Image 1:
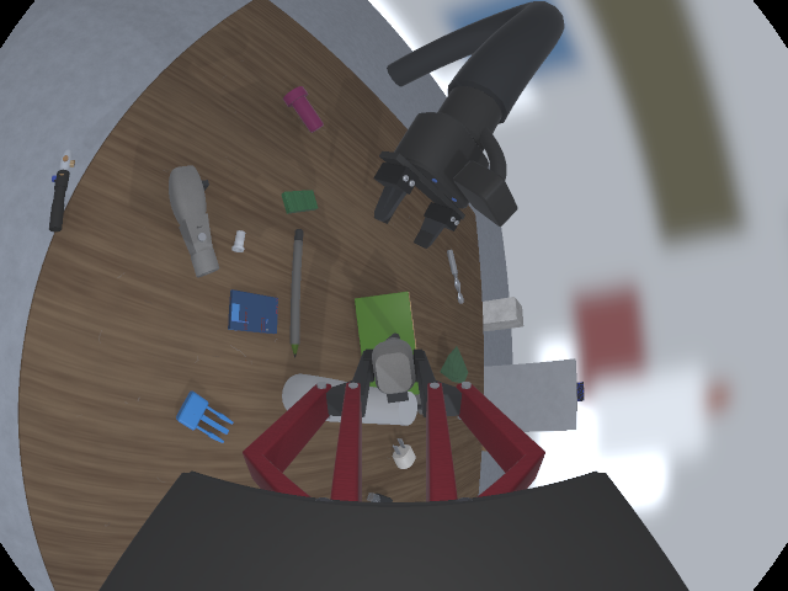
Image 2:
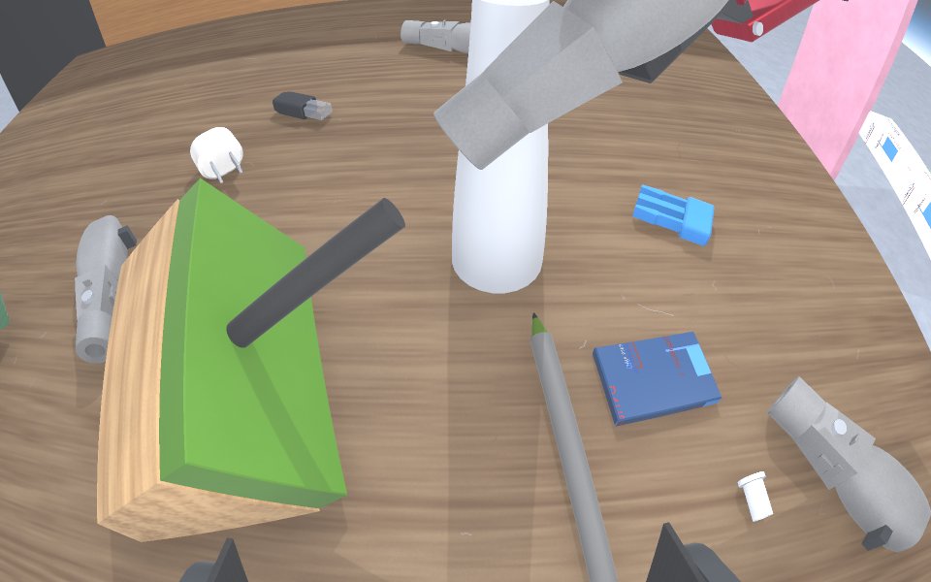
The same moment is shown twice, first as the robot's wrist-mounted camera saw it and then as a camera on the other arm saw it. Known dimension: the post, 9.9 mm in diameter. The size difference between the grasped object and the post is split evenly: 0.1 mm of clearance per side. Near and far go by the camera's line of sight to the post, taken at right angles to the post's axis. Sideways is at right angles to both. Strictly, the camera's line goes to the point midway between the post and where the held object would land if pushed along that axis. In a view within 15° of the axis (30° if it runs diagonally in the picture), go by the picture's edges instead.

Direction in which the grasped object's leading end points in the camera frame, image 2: [-0.77, 0.57, 0.28]
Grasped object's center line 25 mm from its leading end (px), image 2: [532, 81]
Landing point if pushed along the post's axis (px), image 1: [395, 346]
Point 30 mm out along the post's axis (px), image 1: [387, 346]
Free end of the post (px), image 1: [390, 342]
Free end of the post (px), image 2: [394, 212]
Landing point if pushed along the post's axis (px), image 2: [382, 196]
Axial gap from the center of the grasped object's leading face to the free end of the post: 25 mm
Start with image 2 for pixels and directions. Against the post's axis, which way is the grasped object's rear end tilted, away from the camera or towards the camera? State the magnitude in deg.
1 degree towards
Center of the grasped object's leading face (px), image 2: [457, 141]
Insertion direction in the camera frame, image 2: [-0.81, 0.53, 0.25]
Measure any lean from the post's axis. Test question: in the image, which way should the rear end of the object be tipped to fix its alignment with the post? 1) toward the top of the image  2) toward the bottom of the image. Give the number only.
2
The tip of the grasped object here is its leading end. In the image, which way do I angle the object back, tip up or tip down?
Tip up
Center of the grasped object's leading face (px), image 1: [393, 349]
